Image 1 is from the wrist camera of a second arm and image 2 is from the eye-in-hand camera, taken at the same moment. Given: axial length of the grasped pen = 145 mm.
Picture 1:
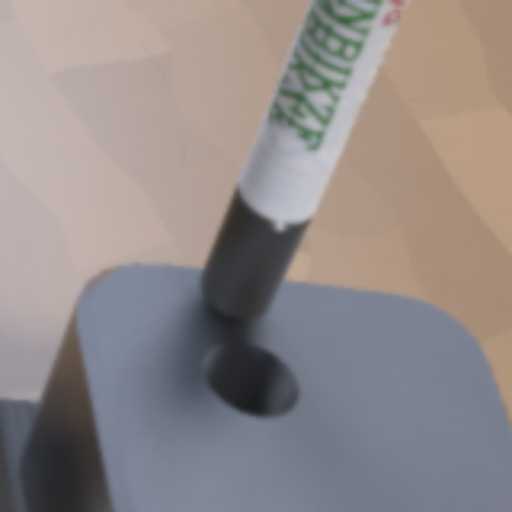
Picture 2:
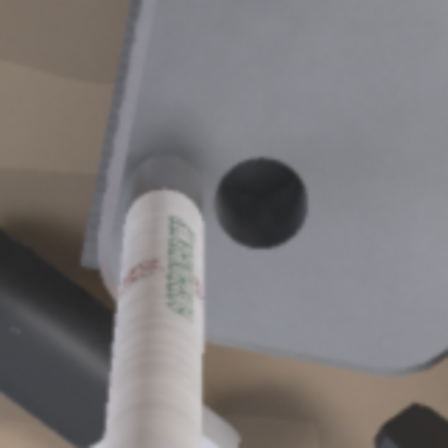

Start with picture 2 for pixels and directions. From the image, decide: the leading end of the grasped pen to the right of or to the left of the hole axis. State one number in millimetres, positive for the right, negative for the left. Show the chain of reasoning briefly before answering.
Leading end at (165, 188), hole at (261, 203)
Gap along the axis ≈ 1.1 mm
Pushed straight in, it lands at (166, 186)
Its miss has a component of 95.3 px to the left
Scale that way ≈ 9.01 px/mm
Offset = 95.3 / 9.01 = 10.6 mm
=> -10.6

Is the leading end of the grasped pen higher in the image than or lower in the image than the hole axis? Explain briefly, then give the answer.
Leading end at (165, 188), hole at (261, 203)
Gap along the axis ≈ 1.1 mm
Pushed straight in, it lands at (166, 186)
Its miss has a component of 17.8 px toward the top of the picture
Scale that way ≈ 8.82 px/mm
Offset = 17.8 / 8.82 = 2.0 mm
=> Higher

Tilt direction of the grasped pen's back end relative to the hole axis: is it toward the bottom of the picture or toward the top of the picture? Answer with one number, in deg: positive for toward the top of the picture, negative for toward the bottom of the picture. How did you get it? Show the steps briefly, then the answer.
Leading end at (165, 188)
50 mm back along its center line: (158, 338)
If it were straight, that would be at (156, 324)
The difference has a component of 14.0 px toward the bottom of the picture
At about 10.23 px/mm, that's 14.0 / 10.23 = 1.4 mm
Its back end leans asin(1.4 / 50) = 2° that way, so its leading end points toward the top of the picture
=> -2

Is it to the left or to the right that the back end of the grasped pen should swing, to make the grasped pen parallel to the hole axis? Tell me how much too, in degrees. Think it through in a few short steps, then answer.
Leading end at (165, 188)
50 mm back along its center line: (158, 338)
If it were straight, that would be at (156, 324)
The difference has a component of 1.6 px to the right
At about 10.67 px/mm, that's 1.6 / 10.67 = 0.1 mm
Its back end leans asin(0.1 / 50) = 0° that way
=> 0 degrees

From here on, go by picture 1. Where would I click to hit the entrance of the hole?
(251, 379)

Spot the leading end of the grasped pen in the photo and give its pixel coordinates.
(233, 297)

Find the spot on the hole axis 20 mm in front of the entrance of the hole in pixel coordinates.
(320, 236)

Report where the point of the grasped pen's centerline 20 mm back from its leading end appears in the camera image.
(295, 152)

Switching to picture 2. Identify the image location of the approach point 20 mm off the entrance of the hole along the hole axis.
(264, 253)

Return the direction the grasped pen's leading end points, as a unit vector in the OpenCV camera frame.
[-0.01, -0.42, 0.91]

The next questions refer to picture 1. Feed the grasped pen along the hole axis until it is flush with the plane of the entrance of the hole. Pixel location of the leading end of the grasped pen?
(230, 304)
